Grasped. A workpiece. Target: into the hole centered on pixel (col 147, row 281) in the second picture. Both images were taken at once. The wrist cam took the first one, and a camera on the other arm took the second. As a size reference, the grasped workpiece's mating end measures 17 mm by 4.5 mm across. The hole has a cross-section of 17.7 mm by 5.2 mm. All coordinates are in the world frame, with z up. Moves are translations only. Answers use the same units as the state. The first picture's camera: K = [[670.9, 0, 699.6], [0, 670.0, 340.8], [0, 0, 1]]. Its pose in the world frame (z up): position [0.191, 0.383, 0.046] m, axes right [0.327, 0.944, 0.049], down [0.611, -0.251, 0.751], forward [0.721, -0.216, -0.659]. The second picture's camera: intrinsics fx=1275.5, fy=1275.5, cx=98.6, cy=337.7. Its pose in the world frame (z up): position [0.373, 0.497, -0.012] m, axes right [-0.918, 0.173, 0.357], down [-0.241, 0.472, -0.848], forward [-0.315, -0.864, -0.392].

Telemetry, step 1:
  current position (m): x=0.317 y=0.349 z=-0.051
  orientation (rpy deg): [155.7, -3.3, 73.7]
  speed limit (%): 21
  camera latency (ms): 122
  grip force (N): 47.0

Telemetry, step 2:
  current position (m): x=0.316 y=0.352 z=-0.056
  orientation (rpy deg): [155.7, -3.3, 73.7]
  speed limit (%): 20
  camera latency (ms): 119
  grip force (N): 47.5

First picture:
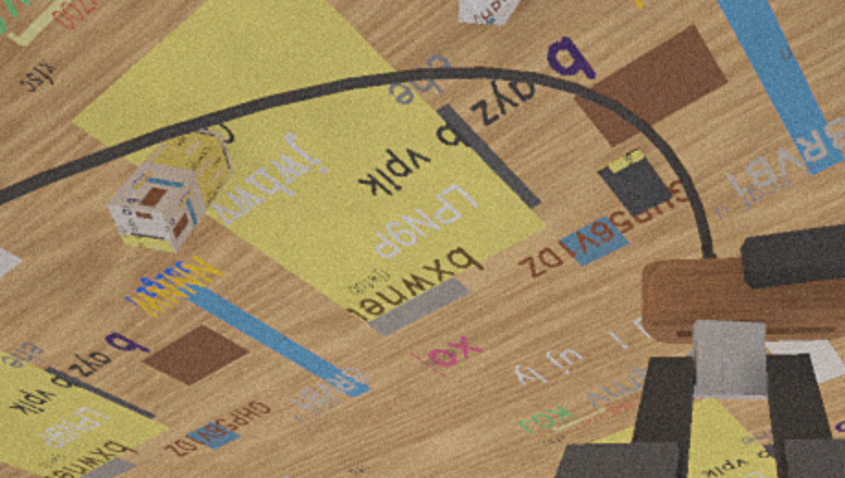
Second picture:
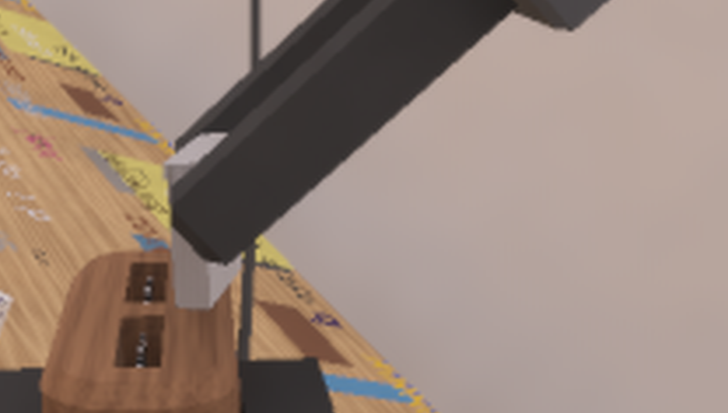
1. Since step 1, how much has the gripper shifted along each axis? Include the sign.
x=-0.001 y=0.003 z=-0.005
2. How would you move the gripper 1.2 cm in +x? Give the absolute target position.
x=0.328 y=0.352 z=-0.056
